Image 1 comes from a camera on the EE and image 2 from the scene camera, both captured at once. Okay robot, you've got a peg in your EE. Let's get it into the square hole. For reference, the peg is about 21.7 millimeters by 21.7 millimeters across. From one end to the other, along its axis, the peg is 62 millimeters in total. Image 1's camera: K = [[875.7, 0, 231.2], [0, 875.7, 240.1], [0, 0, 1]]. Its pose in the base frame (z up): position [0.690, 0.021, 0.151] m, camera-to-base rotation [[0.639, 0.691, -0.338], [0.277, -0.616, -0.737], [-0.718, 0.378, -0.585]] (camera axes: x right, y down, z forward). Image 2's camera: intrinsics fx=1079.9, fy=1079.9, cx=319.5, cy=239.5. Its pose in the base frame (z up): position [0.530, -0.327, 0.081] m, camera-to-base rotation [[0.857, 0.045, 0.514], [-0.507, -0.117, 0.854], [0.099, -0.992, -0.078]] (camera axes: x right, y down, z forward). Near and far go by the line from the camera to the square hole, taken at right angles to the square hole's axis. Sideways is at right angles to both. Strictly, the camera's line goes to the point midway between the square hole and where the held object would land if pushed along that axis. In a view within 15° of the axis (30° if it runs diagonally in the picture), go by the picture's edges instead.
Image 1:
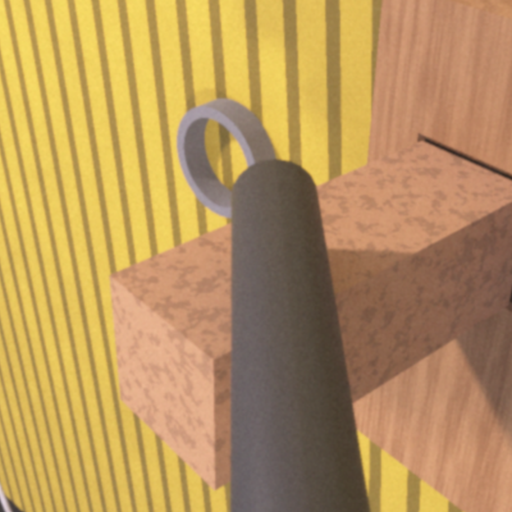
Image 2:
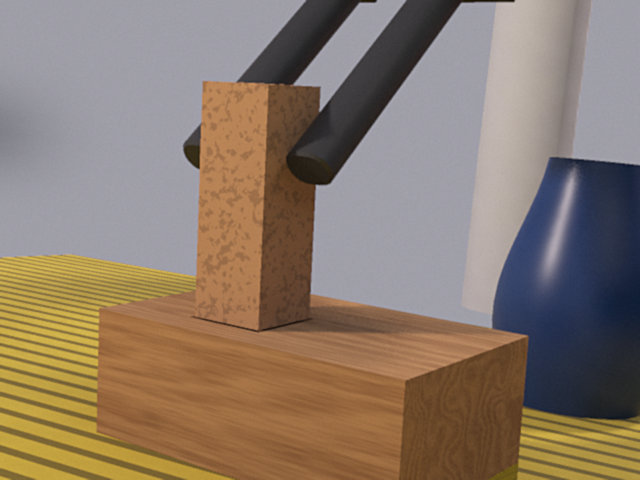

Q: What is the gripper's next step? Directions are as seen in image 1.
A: It's lined up and straight, so slide it straight in.
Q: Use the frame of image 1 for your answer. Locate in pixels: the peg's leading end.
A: (464, 222)
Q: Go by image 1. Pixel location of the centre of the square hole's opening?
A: (465, 222)
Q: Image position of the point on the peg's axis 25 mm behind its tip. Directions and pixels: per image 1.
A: (360, 277)
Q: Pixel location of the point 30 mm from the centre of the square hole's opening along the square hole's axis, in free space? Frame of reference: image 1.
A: (337, 289)
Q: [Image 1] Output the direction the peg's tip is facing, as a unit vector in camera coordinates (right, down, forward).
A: [0.77, -0.34, 0.53]
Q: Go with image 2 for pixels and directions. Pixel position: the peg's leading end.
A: (252, 317)
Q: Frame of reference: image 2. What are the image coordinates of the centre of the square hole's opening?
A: (252, 317)
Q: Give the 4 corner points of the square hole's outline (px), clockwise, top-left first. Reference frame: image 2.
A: (194, 316), (247, 305), (310, 318), (258, 331)
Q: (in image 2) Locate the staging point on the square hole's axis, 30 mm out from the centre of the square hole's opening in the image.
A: (257, 206)
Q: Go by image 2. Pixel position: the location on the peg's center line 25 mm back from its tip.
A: (256, 224)
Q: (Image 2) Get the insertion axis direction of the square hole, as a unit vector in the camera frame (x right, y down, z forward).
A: [-0.05, 0.99, 0.14]
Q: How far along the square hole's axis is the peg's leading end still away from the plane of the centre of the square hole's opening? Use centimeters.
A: 0.02 cm
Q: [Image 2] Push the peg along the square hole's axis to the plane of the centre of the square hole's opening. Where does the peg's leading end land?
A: (252, 317)
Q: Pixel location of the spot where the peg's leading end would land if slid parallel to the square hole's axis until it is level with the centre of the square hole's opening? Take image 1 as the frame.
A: (465, 222)
